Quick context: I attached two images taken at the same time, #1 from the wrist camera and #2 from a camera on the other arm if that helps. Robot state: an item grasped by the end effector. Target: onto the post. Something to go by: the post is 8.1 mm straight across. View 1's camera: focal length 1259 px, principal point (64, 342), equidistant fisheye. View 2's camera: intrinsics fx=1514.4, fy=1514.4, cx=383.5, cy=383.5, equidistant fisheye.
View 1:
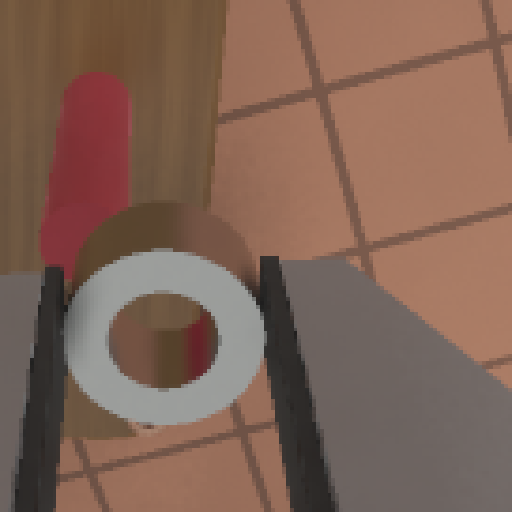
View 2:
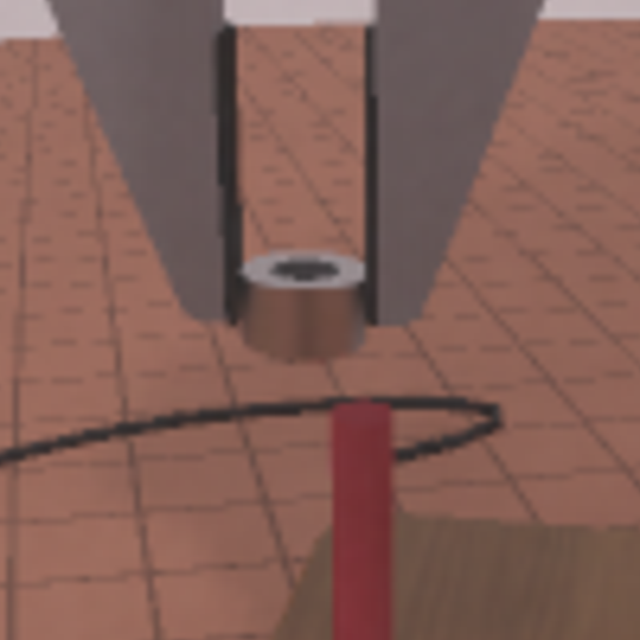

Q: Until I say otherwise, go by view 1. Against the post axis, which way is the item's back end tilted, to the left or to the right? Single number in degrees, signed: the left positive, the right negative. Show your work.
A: Leading end at (164, 285)
10 mm back along its center line: (163, 347)
If it were straight, that would be at (166, 346)
The difference has a component of 3.5 px to the left
At about 13.14 px/mm, that's 3.5 / 13.14 = 0.3 mm
Its back end leans asin(0.3 / 10) = 2° that way, so its leading end points to the right
Final answer: 2
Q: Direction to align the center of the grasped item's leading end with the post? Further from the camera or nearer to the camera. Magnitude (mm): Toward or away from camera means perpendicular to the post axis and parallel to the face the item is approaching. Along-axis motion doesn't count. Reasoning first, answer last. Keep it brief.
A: View 1: leading end at (164, 285), post at (83, 243)
View 2: leading end at (304, 340), post at (362, 413)
Let g be the gap along the axis, d the offset away from view 1's camera, and s the offset to the right in view 1
s ≈ 7.1 mm
In view 1 it looks 2.8 mm out along the axis: 0.44 g + 0.9 d - 0.06 s = 2.8
In view 2 it looks 9.1 mm out along the axis: 0.92 g + 0.39 d + 0.06 s = 9.1
Solving: g = 10.0 mm, d = -1.3 mm
Final answer: Further, 1.3 mm
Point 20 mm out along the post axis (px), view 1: (73, 357)
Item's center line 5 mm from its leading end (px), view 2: (304, 301)
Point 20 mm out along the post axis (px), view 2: (362, 261)
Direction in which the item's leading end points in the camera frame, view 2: [-0.03, 0.93, 0.37]
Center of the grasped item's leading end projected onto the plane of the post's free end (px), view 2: (305, 413)
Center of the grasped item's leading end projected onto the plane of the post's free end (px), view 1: (163, 234)
